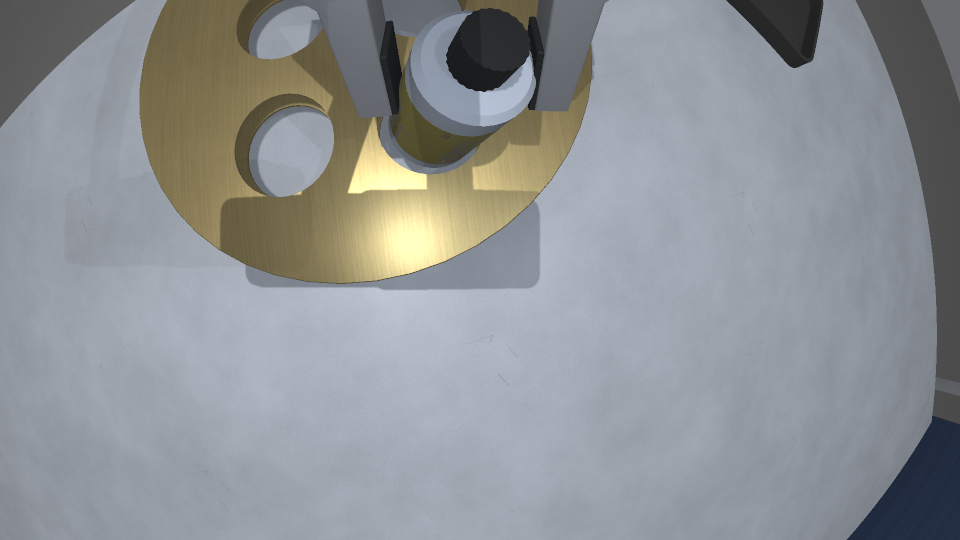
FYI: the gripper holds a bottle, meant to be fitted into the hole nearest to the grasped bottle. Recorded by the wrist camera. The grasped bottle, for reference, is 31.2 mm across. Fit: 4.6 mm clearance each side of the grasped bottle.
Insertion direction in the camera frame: [-0.16, -0.05, 0.99]

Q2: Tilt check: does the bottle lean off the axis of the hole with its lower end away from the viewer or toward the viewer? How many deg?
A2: Toward, 1.4 degrees

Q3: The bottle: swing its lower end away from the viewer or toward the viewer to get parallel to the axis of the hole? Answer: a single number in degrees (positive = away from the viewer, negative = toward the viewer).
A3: 1.4
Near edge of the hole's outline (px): [423, 173]
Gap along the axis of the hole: 7 mm
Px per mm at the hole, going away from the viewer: 2.5

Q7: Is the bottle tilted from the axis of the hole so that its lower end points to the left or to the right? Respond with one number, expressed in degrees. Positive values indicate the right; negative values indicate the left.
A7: -8.6

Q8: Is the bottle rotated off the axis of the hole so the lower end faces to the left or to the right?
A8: Left
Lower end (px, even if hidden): [431, 126]
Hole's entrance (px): [431, 121]

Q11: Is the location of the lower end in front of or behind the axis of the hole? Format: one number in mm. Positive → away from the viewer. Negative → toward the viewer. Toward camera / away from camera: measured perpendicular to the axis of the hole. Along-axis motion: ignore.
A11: -4

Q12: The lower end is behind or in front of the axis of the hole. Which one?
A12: In front
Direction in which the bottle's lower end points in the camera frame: [-0.31, -0.04, 0.95]
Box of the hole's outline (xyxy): [376, 72, 485, 174]
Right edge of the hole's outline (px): [484, 129]
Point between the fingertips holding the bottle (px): [462, 91]
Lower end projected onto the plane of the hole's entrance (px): [431, 131]
